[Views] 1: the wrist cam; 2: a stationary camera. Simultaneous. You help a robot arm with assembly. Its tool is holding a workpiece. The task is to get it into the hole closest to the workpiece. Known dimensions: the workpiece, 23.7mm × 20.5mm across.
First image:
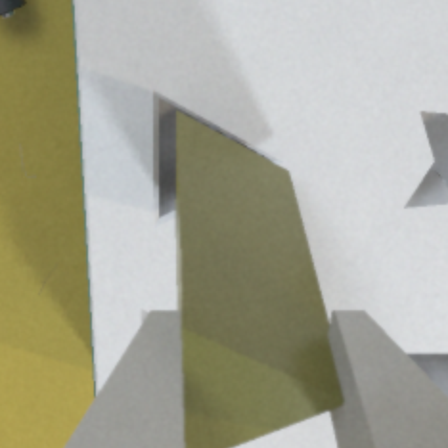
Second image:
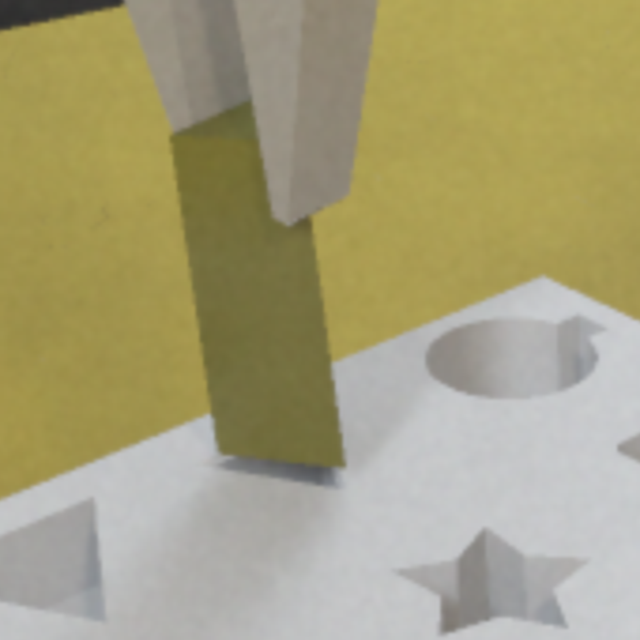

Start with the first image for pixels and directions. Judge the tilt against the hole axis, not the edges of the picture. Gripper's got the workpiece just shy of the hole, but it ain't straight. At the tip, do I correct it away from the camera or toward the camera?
Away
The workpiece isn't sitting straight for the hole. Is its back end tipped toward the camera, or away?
Away
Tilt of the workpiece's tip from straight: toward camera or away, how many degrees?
Toward, 5°
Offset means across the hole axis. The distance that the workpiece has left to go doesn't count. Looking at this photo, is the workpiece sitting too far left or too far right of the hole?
It's sitting too far right.
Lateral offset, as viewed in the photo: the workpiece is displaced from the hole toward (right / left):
Right
